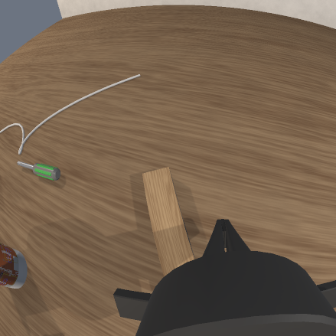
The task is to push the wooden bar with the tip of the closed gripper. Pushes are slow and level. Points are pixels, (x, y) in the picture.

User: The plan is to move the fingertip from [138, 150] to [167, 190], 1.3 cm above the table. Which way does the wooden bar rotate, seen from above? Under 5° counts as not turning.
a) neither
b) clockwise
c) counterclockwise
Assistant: b
